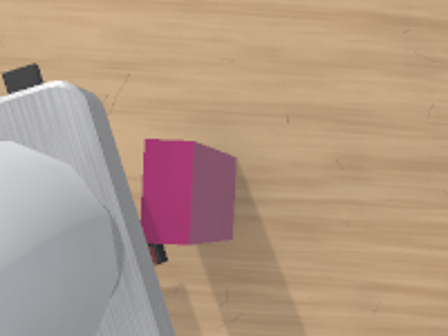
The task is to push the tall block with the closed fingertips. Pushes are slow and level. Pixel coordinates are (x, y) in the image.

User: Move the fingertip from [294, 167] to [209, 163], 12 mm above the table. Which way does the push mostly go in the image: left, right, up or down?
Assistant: left

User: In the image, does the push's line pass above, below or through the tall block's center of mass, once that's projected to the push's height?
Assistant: Above it

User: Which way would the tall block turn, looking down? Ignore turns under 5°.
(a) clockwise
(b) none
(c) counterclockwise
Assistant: c
